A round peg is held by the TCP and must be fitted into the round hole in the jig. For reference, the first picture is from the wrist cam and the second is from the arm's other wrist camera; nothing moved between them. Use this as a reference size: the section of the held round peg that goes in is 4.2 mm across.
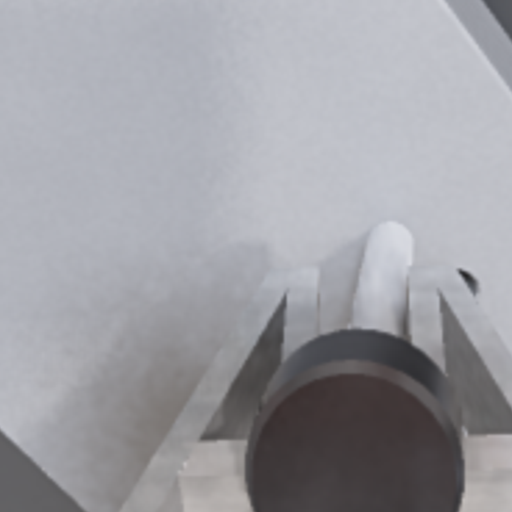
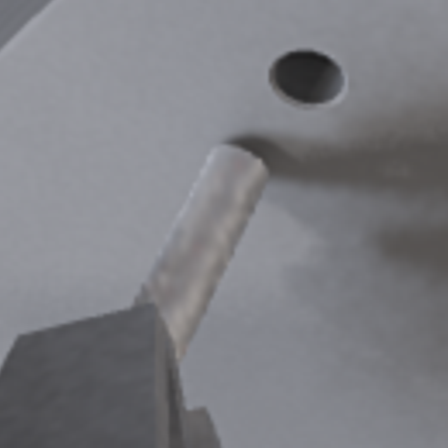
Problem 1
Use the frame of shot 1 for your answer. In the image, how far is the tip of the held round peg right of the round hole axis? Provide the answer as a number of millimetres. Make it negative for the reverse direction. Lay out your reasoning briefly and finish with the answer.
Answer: Leading end at x=390, y=244, round hole at x=453, y=292
Gap along the axis ≈ 0.7 mm
Pushed straight in, it lands at x=390, y=239
Its miss has a component of 54.5 px left
Scale that way ≈ 10.82 px/mm
Offset = 54.5 / 10.82 = 5.0 mm
Answer: -5.0
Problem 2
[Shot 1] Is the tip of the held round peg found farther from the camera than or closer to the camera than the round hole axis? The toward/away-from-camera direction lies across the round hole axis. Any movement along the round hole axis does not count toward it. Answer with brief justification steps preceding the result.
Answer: Shot 1: leading end at x=390, y=244, round hole at x=453, y=292
Shot 2: leading end at x=242, y=162, round hole at x=308, y=80
Let g be the gap along the axis, d the offset away from shot 1's camera, and s the offset to the right in shot 1
s ≈ -5.0 mm
In shot 1 it looks -5.0 mm out along the axis: 0.63 g + 0.78 d + 0.03 s = -5.0
In shot 2 it looks 6.3 mm out along the axis: 0.67 g - 0.37 d - 0.64 s = 6.3
Solving: g = 0.8 mm, d = -6.9 mm
Answer: Closer
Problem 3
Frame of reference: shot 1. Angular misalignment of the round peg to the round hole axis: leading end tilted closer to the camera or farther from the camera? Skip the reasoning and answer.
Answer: Farther
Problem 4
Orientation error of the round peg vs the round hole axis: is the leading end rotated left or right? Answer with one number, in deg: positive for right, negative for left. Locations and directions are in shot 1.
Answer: 5
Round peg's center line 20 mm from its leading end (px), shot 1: x=375, y=339
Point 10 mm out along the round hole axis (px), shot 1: x=469, y=370
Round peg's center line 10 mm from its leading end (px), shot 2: x=178, y=289
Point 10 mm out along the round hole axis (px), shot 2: x=287, y=195
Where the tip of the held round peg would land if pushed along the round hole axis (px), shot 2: x=244, y=154
